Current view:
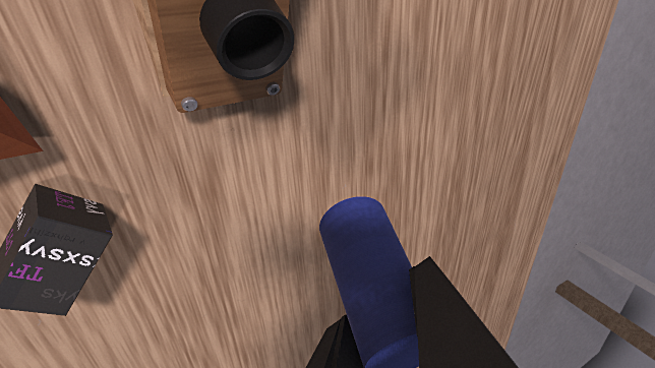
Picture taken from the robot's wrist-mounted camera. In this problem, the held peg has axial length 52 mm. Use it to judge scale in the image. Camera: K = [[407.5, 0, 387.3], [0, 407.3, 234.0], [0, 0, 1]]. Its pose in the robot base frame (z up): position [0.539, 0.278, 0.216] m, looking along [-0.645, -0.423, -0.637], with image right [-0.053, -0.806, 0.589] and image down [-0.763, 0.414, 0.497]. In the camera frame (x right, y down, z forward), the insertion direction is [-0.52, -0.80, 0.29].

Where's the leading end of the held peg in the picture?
x=352, y=222

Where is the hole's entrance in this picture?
x=257, y=47

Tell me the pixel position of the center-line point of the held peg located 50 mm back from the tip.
x=404, y=350

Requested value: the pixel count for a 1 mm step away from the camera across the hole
2.1

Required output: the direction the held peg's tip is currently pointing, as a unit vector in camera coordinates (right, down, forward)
[-0.33, -0.72, 0.61]

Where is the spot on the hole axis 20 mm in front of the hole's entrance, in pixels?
x=280, y=83

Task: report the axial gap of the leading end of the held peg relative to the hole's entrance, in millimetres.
80.8 mm

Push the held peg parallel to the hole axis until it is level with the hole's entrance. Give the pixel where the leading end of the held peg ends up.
x=254, y=64

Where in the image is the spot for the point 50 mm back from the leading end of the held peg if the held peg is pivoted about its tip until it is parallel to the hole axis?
x=431, y=349

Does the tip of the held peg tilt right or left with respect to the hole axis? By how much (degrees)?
right, 7°

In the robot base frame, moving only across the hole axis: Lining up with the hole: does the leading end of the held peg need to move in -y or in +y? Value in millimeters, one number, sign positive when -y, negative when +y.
1.7

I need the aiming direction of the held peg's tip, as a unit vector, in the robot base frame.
[0.18, -0.29, -0.94]

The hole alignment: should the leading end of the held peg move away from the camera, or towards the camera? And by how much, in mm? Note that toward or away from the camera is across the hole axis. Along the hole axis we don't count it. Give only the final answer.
towards, 6.1 mm

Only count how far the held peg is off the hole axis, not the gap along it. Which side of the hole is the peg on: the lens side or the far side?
the far side

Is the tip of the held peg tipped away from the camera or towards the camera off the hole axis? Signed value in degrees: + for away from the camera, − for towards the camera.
20

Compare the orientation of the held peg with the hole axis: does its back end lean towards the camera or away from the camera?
towards

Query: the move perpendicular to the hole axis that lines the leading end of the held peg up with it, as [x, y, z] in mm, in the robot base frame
[6.5, -1.7, 3.4]

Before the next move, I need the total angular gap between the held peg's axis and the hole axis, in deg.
21°
